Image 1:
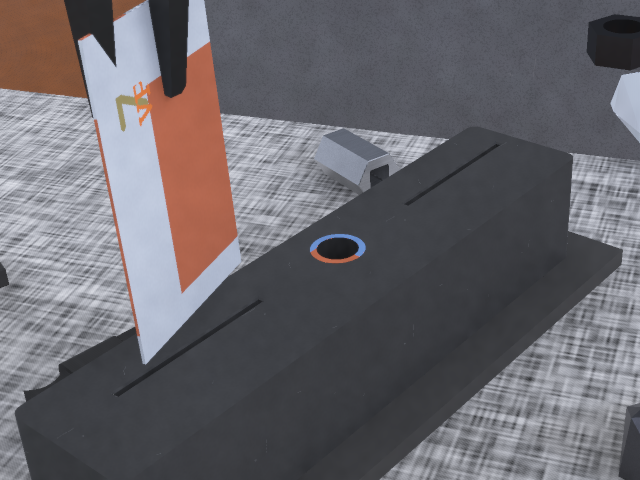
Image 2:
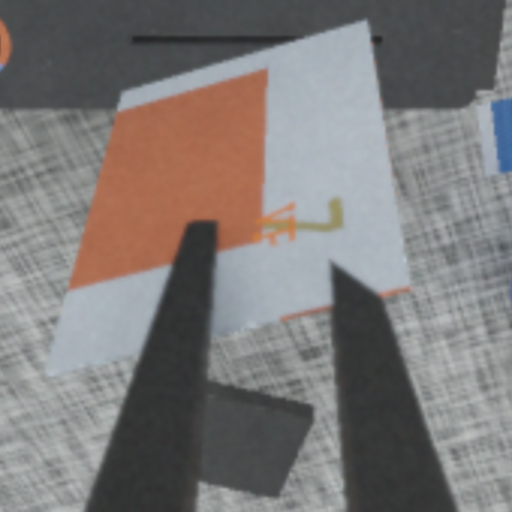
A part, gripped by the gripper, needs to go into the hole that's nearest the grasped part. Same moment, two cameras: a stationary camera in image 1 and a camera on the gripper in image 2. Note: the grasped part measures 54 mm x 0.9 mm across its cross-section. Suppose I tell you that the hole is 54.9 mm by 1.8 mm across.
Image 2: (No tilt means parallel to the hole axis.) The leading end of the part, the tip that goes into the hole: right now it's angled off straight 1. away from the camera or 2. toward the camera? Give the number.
2
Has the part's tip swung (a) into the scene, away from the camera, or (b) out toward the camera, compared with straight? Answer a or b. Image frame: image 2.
b
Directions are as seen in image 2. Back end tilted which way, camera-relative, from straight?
Away from the camera.
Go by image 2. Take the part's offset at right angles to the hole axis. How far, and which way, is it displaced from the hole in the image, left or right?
2.7 mm left
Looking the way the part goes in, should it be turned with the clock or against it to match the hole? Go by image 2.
With it
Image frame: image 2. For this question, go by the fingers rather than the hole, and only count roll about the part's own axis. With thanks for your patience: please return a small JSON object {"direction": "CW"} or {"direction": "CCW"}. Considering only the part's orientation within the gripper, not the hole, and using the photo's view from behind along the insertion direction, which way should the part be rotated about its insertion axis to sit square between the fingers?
{"direction": "CW"}
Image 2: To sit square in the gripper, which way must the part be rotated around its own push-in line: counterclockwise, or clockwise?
It must be rotated clockwise, by 18 degrees.
